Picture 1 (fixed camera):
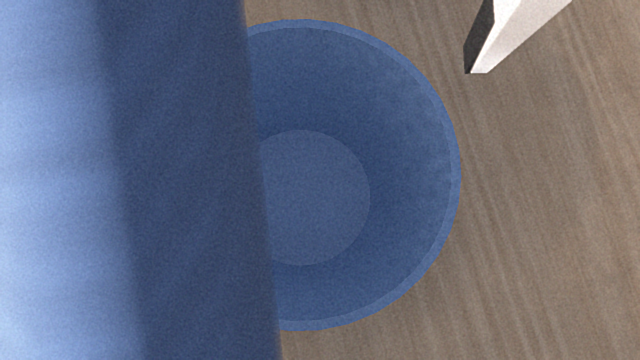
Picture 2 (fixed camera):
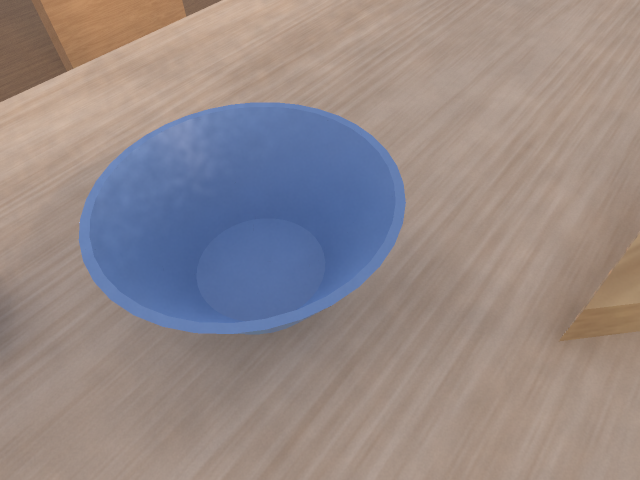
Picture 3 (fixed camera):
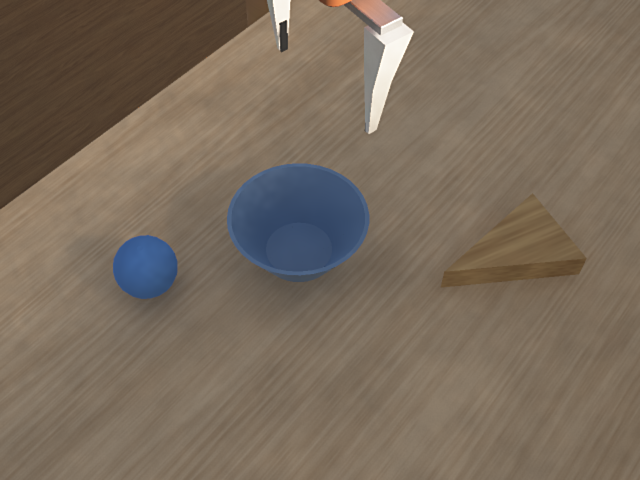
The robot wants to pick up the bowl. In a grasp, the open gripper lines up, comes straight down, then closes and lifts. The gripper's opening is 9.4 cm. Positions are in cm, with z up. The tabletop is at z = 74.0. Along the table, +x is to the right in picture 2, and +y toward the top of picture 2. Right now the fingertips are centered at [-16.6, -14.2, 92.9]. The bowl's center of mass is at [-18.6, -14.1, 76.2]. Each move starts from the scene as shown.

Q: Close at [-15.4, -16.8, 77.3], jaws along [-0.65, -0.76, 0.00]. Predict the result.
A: It slips out as the fingers close.

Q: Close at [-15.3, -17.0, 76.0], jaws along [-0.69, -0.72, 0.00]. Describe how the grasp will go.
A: It slips out as the fingers close.

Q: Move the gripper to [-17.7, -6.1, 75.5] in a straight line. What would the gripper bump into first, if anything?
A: The bowl
